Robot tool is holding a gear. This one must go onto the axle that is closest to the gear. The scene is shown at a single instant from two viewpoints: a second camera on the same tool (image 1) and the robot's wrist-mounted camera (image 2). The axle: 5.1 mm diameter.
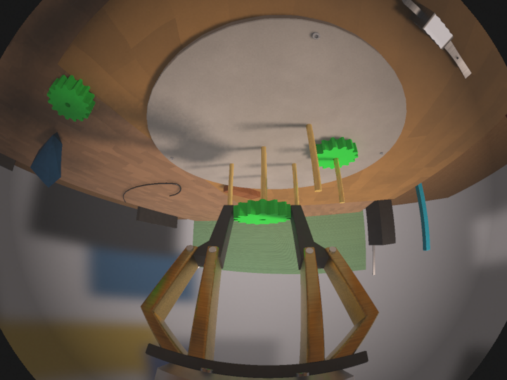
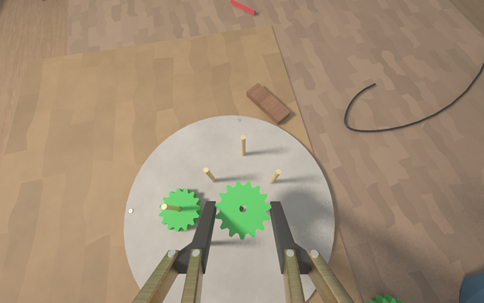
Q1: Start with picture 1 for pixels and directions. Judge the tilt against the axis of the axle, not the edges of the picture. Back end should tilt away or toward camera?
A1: away

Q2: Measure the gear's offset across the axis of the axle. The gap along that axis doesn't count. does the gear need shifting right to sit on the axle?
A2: yes

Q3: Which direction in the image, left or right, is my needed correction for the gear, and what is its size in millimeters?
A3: Right, 2 mm
